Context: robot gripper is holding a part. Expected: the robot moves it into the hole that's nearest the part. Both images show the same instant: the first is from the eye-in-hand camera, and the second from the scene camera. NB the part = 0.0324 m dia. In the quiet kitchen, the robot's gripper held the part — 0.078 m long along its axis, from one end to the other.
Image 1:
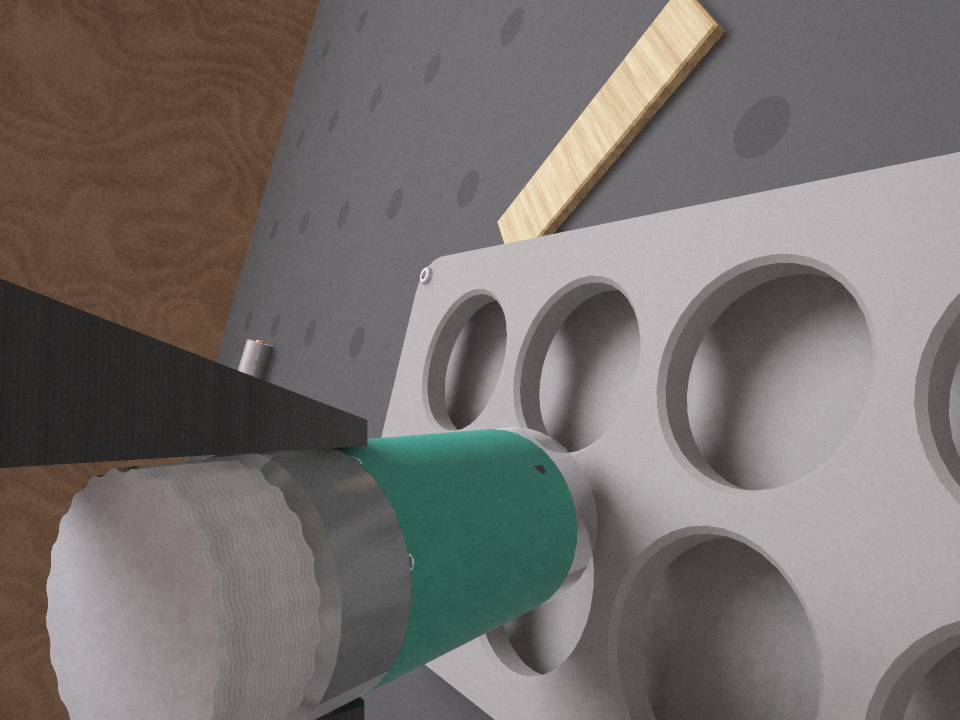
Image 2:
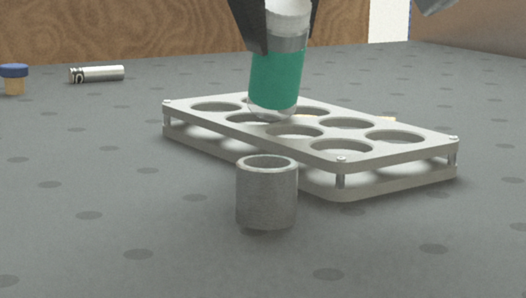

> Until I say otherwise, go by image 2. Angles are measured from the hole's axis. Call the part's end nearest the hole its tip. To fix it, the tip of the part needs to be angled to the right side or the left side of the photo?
It needs to be angled to the right side.

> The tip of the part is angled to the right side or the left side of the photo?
It is angled to the left side.

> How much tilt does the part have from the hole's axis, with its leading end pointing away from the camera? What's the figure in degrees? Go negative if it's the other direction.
25

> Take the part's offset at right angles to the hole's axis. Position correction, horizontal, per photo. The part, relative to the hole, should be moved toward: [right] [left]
Left

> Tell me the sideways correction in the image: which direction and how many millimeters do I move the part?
Left, 11.7 mm

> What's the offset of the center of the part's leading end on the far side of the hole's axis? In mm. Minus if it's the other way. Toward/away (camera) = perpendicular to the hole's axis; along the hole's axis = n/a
5.1

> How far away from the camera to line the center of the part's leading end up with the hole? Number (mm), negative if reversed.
-5.1
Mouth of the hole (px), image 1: (526, 577)
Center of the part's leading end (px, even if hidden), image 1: (523, 512)
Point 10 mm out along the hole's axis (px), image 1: (484, 572)
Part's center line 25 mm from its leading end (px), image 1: (443, 534)
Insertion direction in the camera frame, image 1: [0.81, 0.25, 0.53]
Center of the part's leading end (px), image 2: (271, 107)
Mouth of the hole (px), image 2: (252, 118)
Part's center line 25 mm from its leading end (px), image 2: (275, 75)
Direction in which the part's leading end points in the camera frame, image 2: [-0.10, 0.76, 0.64]
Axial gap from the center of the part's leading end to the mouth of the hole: 6.3 mm
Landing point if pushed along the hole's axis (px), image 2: (270, 116)
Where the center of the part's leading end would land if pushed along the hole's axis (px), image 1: (548, 517)

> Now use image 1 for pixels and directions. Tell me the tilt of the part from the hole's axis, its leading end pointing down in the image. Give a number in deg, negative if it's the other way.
-14
